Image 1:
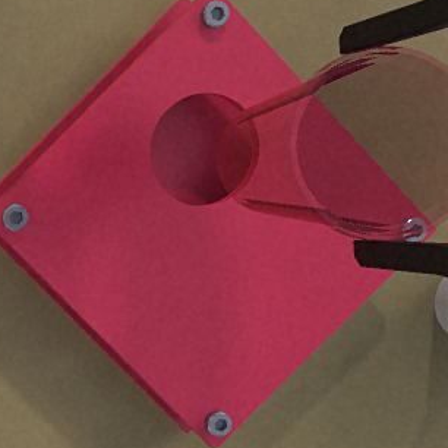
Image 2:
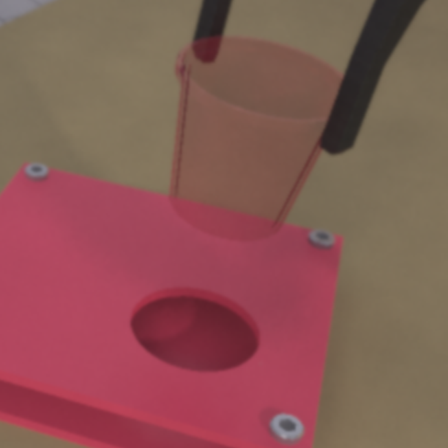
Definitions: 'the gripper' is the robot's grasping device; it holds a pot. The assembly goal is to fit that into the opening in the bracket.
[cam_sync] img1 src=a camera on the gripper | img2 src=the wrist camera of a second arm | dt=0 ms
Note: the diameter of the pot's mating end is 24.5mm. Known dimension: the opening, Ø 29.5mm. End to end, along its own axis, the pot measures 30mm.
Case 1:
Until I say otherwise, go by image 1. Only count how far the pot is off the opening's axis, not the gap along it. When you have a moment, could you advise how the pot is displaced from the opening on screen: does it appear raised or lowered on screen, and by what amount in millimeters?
Lowered, 3 mm

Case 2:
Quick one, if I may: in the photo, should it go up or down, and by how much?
Up, 3 mm

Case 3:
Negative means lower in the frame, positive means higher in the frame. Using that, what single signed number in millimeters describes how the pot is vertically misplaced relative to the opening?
-3 mm

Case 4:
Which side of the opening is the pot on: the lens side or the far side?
the lens side

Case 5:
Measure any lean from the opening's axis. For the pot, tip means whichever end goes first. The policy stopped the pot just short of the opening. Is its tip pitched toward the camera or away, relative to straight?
Its tip is pitched away from the camera.

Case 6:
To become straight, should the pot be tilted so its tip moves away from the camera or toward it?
It should be tilted so its tip moves toward the camera.

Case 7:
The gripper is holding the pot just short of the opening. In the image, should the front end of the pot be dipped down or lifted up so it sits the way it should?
up

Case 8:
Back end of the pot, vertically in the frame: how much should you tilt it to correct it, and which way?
4°, down
